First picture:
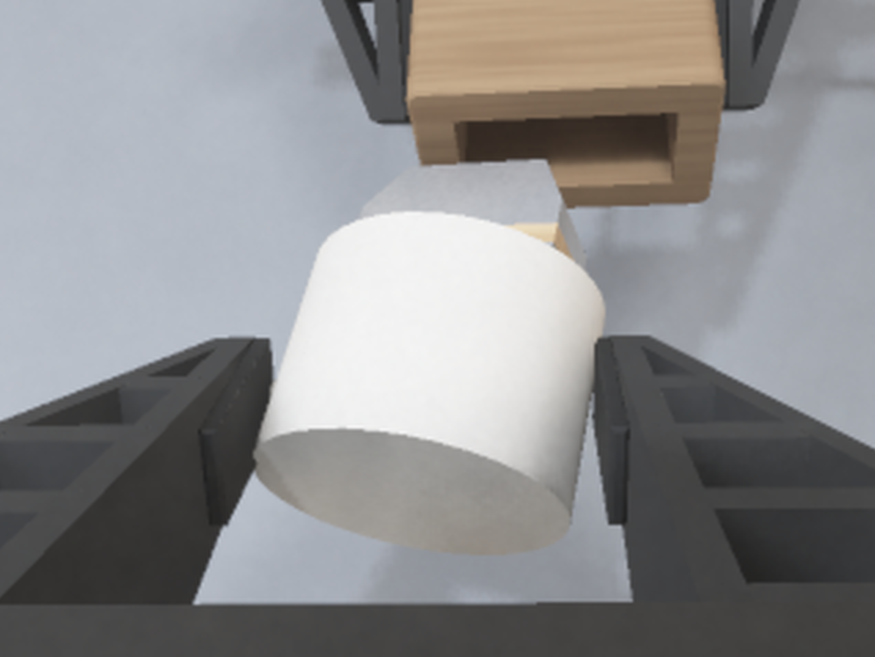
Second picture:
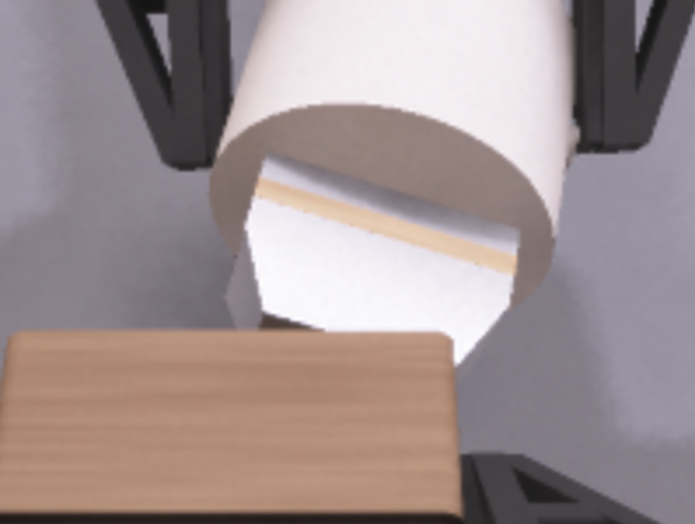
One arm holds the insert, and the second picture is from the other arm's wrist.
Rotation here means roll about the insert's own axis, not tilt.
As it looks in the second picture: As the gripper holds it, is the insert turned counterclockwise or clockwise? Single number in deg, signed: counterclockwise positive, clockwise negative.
-17
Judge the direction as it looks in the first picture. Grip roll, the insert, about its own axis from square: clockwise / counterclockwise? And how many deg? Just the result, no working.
17 degrees counterclockwise
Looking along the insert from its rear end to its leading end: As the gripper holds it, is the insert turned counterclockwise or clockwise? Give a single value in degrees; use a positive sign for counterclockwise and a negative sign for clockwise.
17
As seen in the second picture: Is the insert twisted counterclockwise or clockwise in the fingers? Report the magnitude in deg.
17 degrees clockwise
